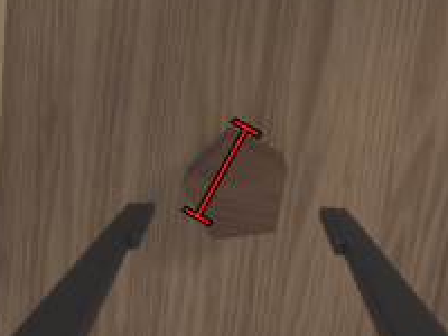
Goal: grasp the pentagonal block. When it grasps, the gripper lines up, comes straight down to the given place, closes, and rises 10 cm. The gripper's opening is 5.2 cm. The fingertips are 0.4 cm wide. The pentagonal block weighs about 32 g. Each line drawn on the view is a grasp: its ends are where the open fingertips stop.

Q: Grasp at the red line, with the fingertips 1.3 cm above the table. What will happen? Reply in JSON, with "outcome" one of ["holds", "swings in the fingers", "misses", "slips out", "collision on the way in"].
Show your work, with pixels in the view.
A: Open fingertips: [197, 216] and [246, 128]
Way in: clear.
The fingers overlap it by 1.9 cm from their tips.
Width at the pads: 4.1 cm
Once gripped, the pads press on it about 20° from head-on.
Weight: about 32 g
Center of mass: [237, 183], 0.9 cm horizontally from the middle of where it's gripped
The pads can hold that.
Answer: {"outcome": "holds"}
